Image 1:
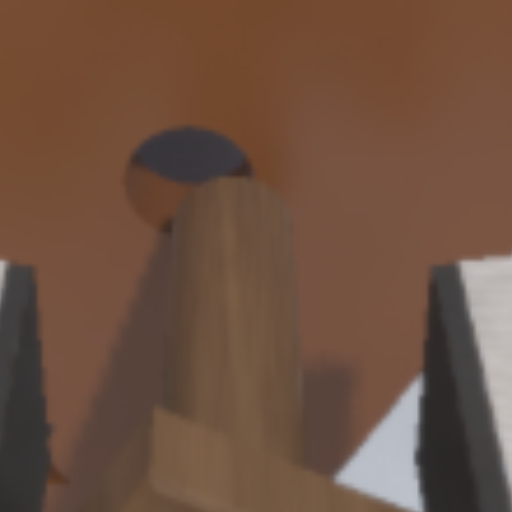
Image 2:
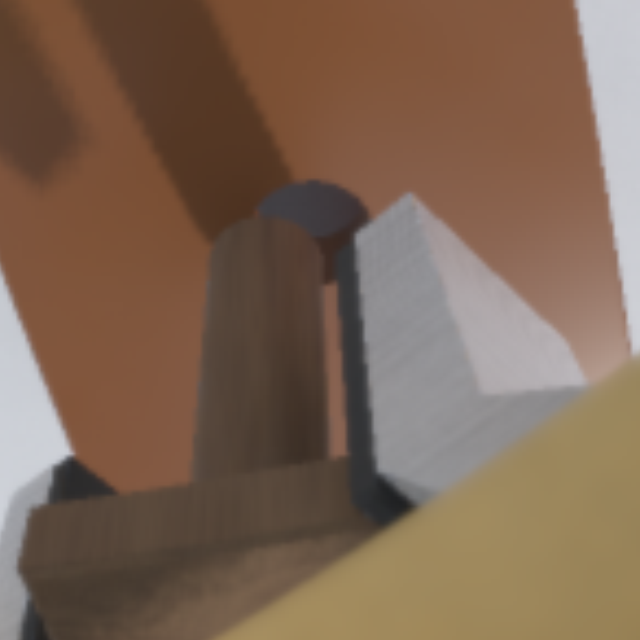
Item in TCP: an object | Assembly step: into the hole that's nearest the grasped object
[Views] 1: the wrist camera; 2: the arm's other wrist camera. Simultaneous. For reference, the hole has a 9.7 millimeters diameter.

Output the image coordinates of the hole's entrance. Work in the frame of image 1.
(189, 183)
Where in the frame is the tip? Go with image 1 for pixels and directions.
(232, 221)
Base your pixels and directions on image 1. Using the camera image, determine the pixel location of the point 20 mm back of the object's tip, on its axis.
(232, 394)
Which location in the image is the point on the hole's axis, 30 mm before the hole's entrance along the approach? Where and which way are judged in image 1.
(176, 452)
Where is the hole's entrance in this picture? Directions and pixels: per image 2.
(311, 234)
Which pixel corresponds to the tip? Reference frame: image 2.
(265, 260)
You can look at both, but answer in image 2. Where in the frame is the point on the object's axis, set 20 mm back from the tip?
(262, 420)
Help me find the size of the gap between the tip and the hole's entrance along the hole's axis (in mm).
2.4
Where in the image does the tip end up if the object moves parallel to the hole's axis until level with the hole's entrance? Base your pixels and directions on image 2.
(265, 244)
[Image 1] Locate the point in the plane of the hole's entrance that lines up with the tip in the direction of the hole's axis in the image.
(232, 204)
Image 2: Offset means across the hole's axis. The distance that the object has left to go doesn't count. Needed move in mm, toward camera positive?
0.8 mm
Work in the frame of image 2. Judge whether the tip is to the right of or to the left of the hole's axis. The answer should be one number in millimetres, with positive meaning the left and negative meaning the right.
3.6
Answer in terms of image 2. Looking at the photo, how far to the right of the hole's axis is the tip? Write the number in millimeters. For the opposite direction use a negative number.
-3.6
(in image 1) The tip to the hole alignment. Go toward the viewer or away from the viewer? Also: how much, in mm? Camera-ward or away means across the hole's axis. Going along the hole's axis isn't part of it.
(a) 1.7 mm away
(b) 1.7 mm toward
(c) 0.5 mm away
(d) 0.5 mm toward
b
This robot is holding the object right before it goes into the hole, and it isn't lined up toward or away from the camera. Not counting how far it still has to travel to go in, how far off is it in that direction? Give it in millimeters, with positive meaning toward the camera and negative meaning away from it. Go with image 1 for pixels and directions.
-1.7 mm
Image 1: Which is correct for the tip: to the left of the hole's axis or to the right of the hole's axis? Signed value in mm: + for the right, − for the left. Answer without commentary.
3.2
